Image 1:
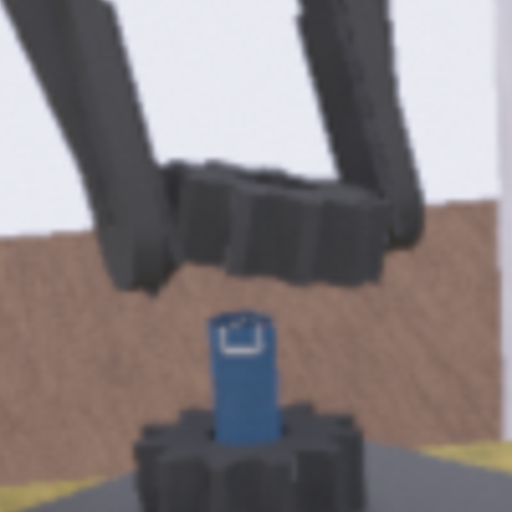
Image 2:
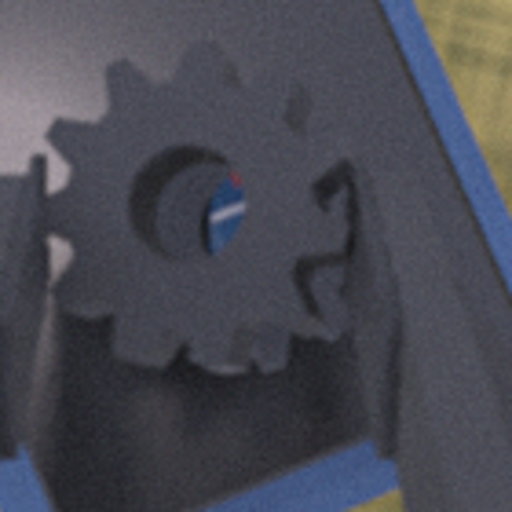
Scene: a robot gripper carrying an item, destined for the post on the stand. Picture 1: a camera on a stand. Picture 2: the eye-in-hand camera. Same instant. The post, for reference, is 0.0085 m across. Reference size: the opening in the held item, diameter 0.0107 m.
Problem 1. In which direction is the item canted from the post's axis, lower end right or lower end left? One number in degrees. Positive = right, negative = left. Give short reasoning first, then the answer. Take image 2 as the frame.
Lower end at (210, 218)
10 mm back along its center line: (186, 203)
If it were straight, that would be at (211, 203)
The difference has a component of 24.8 px left
At about 11.24 px/mm, that's 24.8 / 11.24 = 2.2 mm
Its tail end leans asin(2.2 / 10) = 13° that way, so its lower end points right
Answer: 13
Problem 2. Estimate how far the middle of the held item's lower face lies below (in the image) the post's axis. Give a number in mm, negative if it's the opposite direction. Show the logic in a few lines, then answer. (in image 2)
Lower end at (210, 218), post at (254, 211)
Gap along the axis ≈ 6.2 mm
Pushed straight on, it lands at (209, 226)
Its miss has a component of 14.7 px toward the bottom of the picture
Scale that way ≈ 10.1 px/mm
Offset = 14.7 / 10.1 = 1.5 mm
Answer: 1.5
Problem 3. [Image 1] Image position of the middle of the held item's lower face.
(265, 263)
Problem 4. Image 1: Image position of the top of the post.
(240, 319)
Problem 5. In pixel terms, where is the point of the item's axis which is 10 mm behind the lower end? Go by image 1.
(276, 183)
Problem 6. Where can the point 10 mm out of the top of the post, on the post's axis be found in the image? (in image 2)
(257, 197)
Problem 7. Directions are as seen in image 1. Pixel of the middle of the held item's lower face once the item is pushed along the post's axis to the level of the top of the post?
(268, 311)
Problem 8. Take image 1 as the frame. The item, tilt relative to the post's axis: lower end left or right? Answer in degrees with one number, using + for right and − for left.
-12
